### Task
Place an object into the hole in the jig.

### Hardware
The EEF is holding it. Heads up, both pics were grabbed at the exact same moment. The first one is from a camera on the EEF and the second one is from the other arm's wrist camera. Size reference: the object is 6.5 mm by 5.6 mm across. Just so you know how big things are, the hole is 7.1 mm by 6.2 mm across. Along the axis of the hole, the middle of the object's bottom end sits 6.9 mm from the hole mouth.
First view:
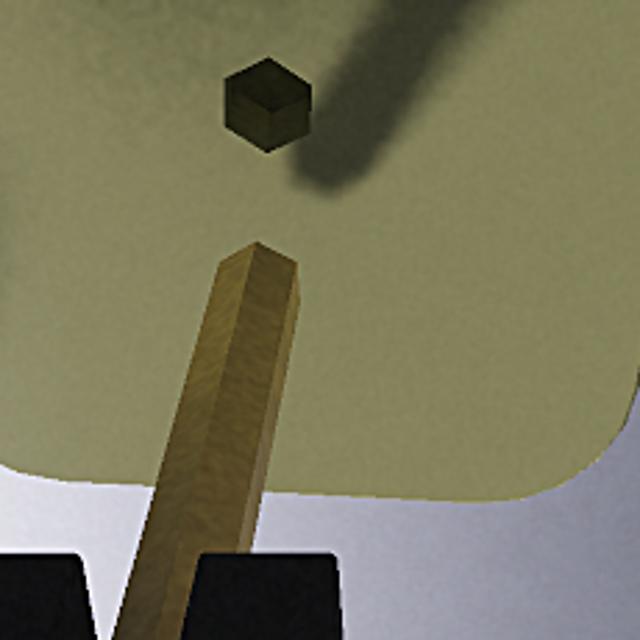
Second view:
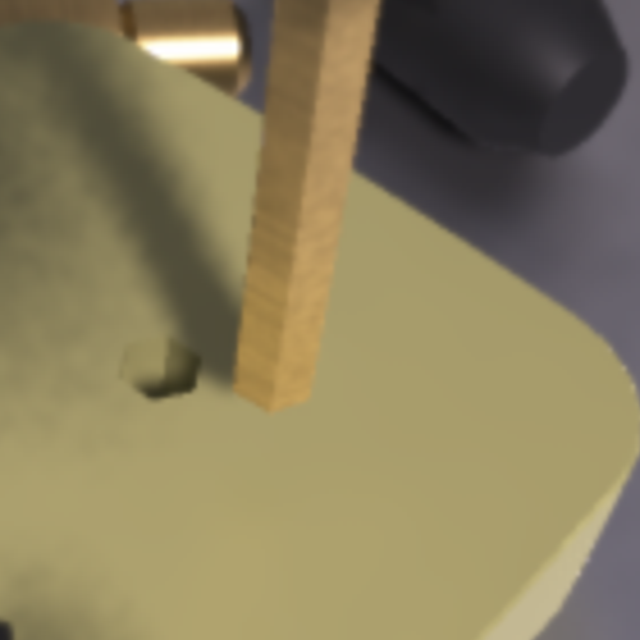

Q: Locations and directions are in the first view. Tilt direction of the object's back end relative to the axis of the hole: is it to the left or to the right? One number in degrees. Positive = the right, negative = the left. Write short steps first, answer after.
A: Tip at x=260, y=280
30 mm back along its center line: x=205, y=509
If it were straight, that would be at x=233, y=511
The difference has a component of 28.2 px to the left
At about 17.13 px/mm, that's 28.2 / 17.13 = 1.6 mm
Its back end leans asin(1.6 / 30) = 3° that way, so its tip points to the right
So: -3
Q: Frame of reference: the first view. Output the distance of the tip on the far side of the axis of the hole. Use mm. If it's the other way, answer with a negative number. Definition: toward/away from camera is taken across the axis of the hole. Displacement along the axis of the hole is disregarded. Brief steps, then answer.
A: The first view: tip at x=260, y=280, hole at x=267, y=106
The second view: tip at x=272, y=381, hole at x=160, y=367
Let g be the gap along the axis, d the offset away from the first view's camera, and s the offset to the right in the first view
s ≈ 1.0 mm
In the first view it looks 12.0 mm out along the axis: 0.37 g + 0.93 d - 0.01 s = 12.0
In the second view it looks -0.1 mm out along the axis: 0.65 g - 0.5 d + 0.57 s = -0.1
Solving: g = 6.8 mm, d = 10.2 mm
So: 10.2
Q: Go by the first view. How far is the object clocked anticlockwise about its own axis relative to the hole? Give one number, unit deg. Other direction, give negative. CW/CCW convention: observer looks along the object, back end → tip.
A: 6
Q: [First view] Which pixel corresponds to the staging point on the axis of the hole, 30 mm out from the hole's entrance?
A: x=242, y=299
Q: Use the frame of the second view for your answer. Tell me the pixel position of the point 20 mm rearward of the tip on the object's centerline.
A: x=299, y=194
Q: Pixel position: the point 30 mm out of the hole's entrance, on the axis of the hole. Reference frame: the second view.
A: x=191, y=75
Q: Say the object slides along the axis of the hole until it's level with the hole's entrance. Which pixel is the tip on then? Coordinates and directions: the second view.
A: x=260, y=439
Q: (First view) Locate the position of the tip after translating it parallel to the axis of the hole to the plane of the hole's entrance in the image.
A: x=265, y=238
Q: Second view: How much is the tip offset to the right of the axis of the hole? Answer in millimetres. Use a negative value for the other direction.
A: 8.6
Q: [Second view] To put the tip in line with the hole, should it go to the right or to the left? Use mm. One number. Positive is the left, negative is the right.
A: 8.6
